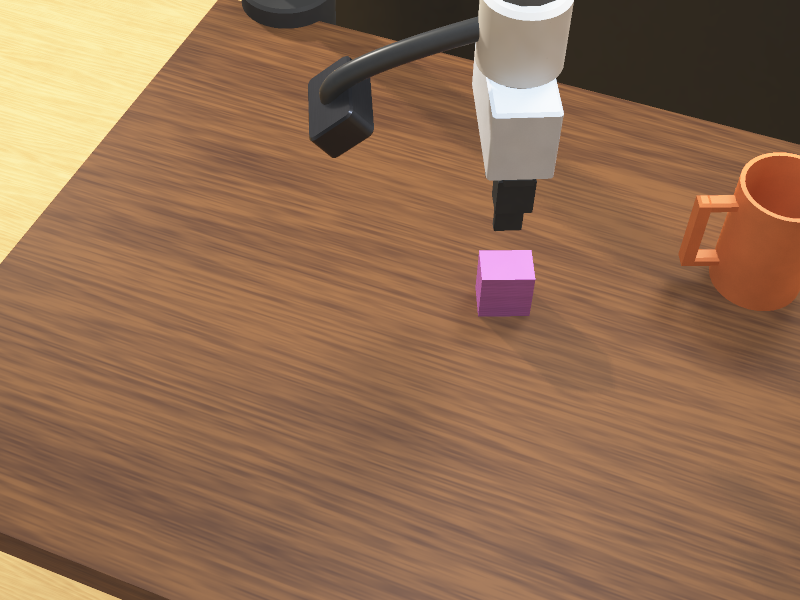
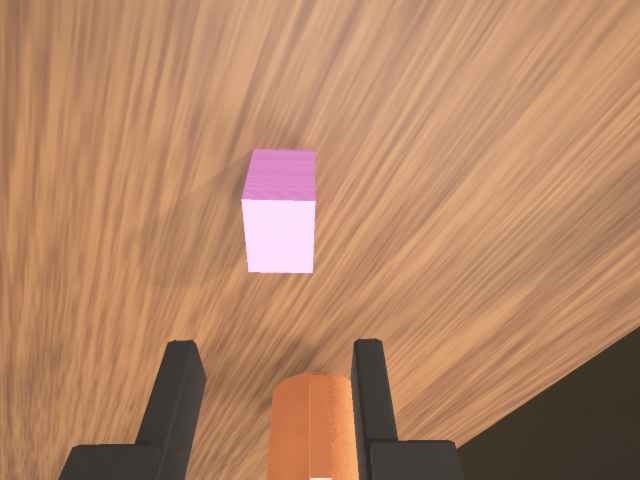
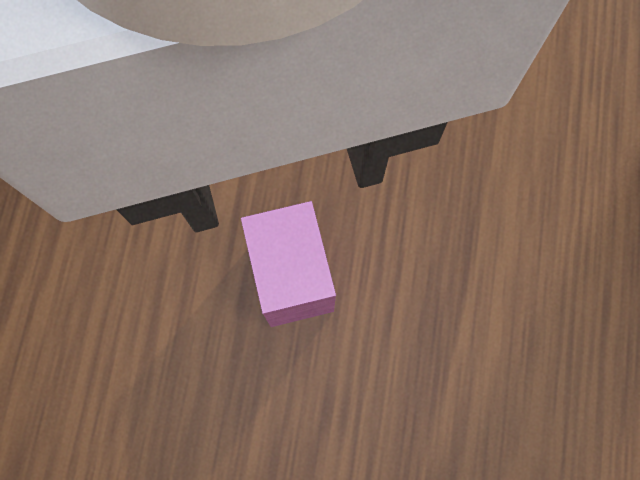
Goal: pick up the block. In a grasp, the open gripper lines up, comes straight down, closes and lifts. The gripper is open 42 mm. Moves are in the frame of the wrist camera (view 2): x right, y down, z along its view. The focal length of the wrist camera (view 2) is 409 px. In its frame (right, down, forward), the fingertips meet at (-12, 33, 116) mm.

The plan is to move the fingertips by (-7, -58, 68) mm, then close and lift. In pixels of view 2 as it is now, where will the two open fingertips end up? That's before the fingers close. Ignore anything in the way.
(231, 184) and (324, 184)

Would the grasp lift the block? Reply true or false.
true
